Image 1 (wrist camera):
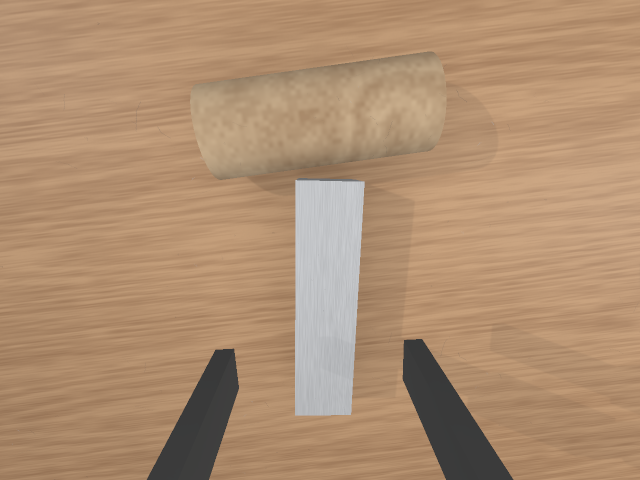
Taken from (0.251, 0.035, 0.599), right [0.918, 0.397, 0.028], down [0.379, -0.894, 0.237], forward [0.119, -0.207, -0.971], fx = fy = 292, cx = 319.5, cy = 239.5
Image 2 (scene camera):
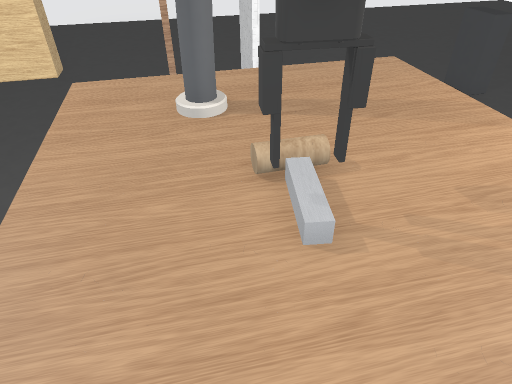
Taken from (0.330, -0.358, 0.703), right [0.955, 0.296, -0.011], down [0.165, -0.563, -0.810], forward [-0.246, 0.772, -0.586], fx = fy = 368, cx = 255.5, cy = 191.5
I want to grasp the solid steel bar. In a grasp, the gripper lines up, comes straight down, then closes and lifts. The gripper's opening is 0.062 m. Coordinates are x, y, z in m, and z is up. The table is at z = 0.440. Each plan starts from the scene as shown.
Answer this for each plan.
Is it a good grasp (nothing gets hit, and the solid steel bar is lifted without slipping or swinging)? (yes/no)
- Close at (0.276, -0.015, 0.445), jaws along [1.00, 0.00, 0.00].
no
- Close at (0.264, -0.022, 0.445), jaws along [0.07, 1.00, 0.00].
no
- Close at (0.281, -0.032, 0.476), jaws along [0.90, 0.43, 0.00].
no
